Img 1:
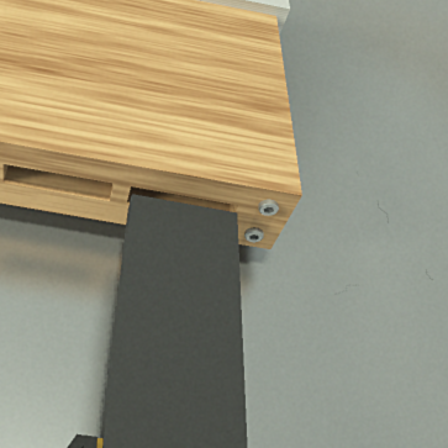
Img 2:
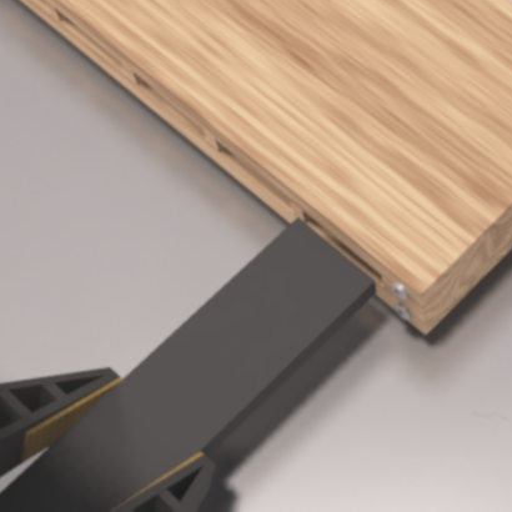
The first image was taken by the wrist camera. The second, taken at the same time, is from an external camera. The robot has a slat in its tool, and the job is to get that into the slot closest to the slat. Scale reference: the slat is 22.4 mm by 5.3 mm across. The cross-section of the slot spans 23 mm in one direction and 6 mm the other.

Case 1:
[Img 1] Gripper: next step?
It's lined up and straight, so push it straight in.
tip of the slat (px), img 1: [182, 210]
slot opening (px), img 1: [181, 204]
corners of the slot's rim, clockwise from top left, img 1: [130, 186], [238, 205], [230, 222], [126, 204]
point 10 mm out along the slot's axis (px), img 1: [180, 243]
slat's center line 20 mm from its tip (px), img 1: [178, 293]
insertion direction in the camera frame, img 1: [0.08, -0.71, 0.70]
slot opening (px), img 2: [342, 248]
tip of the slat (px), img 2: [337, 254]
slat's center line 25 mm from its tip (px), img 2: [250, 336]
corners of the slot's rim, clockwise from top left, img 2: [301, 209], [381, 274], [383, 287], [305, 223]
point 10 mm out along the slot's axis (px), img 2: [308, 281]
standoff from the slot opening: 1.6 mm
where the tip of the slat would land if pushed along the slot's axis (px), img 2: [342, 248]
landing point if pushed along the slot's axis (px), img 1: [182, 204]

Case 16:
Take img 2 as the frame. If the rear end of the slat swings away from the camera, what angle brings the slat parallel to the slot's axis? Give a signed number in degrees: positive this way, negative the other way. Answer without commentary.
0
